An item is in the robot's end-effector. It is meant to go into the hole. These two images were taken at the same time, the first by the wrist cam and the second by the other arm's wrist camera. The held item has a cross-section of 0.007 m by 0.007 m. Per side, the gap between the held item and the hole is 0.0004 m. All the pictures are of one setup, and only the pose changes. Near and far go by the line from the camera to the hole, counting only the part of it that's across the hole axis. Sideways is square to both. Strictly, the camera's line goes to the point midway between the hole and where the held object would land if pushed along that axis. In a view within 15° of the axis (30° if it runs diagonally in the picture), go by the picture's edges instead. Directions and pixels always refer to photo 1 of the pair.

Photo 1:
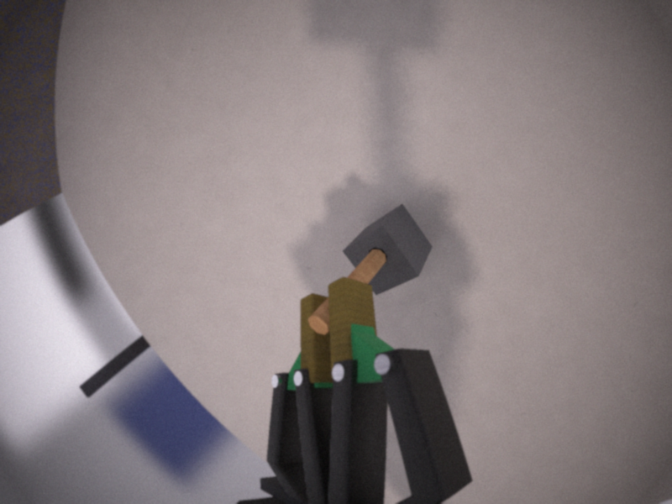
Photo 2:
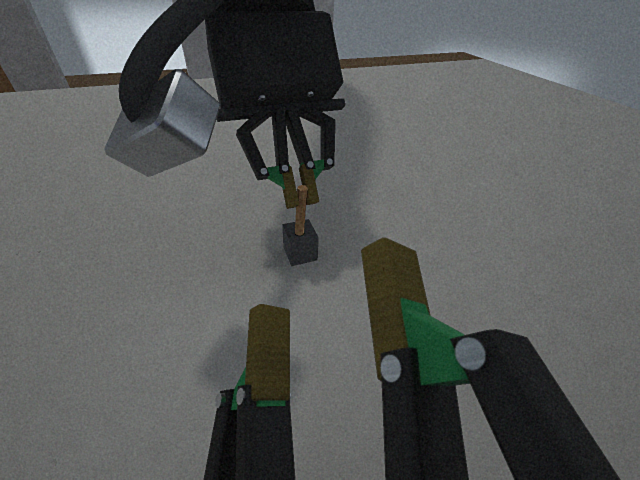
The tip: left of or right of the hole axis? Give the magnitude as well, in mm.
right, 0.2 mm
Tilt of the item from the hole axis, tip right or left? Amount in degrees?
right, 2°
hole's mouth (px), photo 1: (377, 256)
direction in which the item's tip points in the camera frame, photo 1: [0.52, -0.47, 0.71]
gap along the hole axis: 0.4 mm

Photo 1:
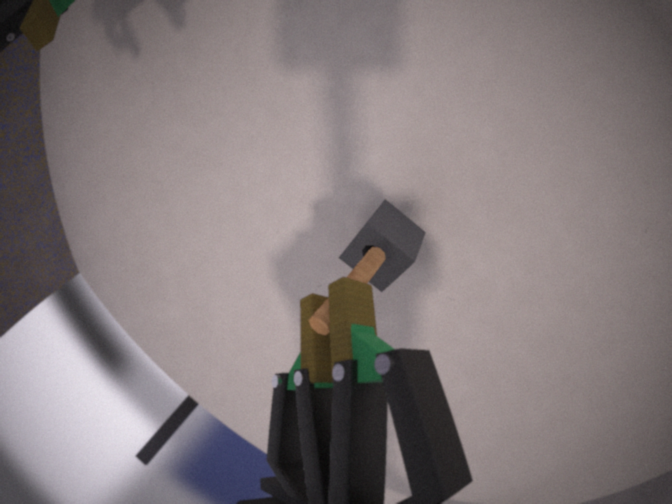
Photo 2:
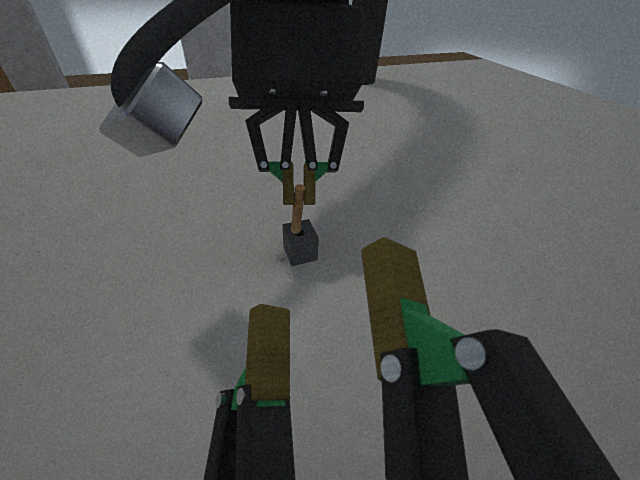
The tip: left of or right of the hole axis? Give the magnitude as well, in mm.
right, 2.2 mm
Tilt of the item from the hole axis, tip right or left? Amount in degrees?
right, 5°
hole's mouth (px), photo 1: (371, 253)
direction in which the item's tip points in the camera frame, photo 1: [0.51, -0.50, 0.70]
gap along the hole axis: 2.0 mm

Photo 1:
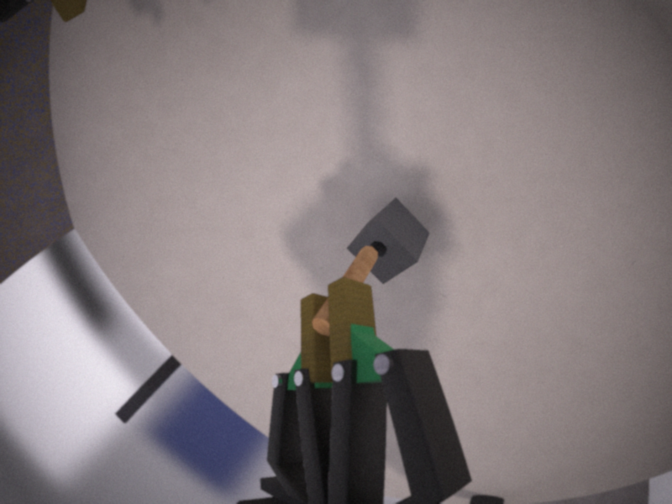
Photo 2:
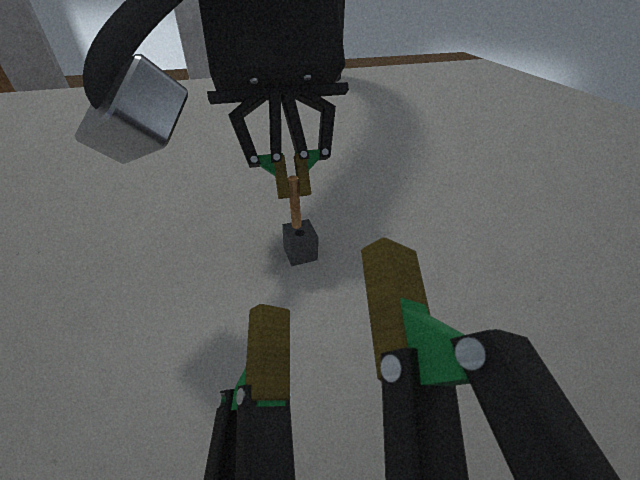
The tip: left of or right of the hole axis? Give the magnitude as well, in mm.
left, 2.1 mm
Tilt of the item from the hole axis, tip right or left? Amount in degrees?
left, 2°
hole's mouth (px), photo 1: (378, 249)
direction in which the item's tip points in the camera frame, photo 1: [0.41, -0.52, 0.75]
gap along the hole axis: 10.6 mm

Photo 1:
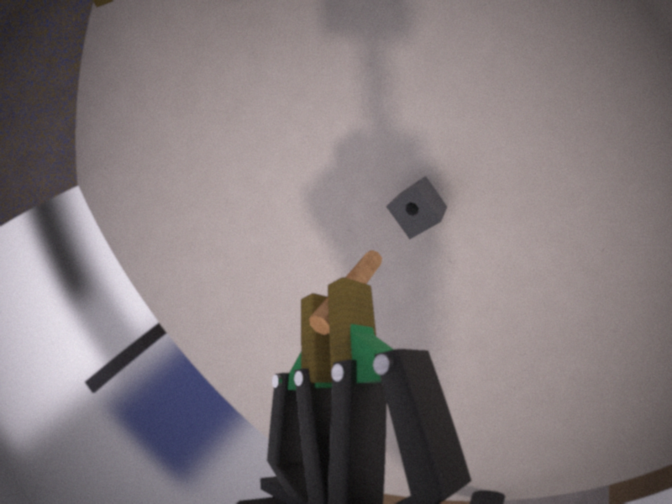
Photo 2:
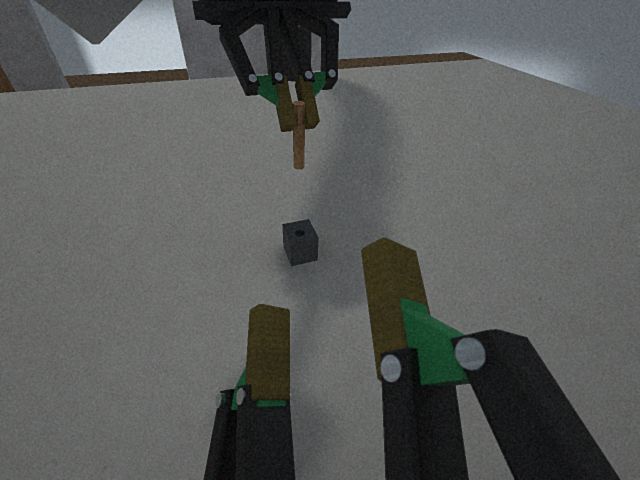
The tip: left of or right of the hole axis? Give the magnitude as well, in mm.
0.0 mm
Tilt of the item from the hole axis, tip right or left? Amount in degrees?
0°
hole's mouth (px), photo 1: (411, 209)
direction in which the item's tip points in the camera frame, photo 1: [0.48, -0.46, 0.75]
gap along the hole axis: 59.6 mm
